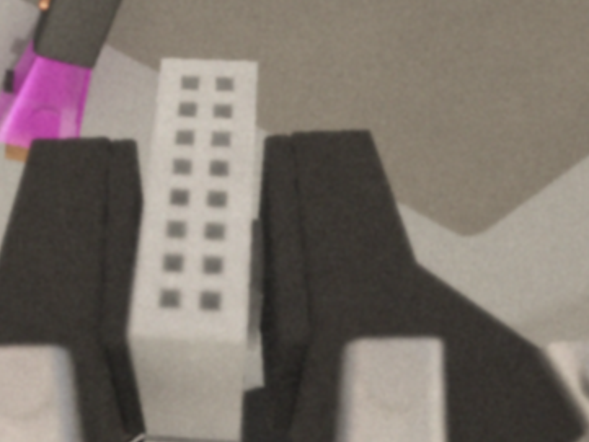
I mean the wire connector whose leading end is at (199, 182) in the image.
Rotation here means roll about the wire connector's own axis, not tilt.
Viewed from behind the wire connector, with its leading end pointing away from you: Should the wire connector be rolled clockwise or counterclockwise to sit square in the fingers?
Clockwise
